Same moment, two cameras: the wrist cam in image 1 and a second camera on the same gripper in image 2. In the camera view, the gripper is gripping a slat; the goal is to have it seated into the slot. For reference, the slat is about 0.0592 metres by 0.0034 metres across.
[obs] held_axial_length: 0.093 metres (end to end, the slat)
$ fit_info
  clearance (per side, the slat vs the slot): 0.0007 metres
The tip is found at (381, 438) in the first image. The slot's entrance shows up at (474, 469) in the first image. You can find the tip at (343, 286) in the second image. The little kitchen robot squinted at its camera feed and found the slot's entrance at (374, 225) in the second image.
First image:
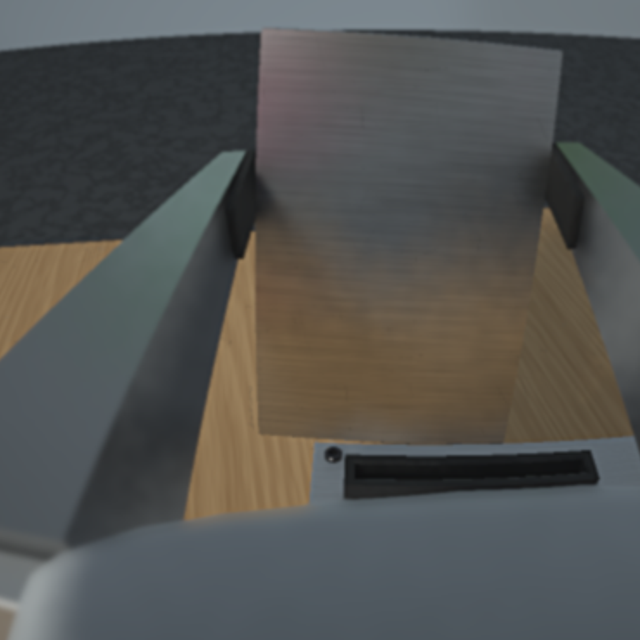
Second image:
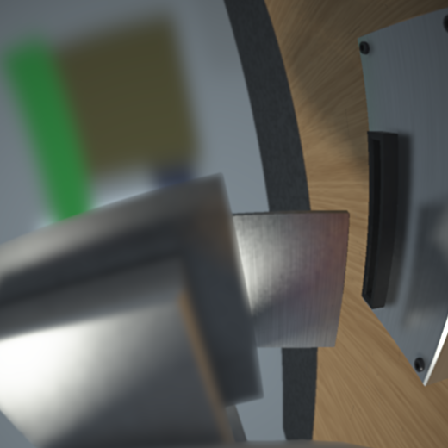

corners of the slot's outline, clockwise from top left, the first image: (354, 462), (583, 457), (588, 471), (354, 477)
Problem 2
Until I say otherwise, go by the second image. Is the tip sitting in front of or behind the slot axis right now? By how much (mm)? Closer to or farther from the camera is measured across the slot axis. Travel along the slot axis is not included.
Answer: behind, 12.2 mm
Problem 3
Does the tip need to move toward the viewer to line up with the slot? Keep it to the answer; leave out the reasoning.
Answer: yes
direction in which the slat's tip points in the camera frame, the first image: [-0.08, 0.97, 0.25]
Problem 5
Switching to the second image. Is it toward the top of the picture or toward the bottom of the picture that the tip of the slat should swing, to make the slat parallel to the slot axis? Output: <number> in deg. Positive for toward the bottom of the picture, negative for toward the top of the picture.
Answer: -7
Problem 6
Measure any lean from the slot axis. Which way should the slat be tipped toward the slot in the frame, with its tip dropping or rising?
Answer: rising
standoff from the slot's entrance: 11.4 mm
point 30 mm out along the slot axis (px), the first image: (492, 388)
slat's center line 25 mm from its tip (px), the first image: (389, 350)
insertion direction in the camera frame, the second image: [0.98, -0.14, -0.13]
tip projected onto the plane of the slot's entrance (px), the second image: (368, 281)
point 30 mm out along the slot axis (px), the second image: (298, 233)
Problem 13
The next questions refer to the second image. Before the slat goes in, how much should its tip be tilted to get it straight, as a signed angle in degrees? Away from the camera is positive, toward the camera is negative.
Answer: +10°
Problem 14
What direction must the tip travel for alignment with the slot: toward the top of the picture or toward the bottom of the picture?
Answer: up
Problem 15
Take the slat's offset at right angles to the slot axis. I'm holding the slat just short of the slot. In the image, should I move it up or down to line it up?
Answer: up
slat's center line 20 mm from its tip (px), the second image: (293, 286)
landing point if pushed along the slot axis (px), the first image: (380, 467)
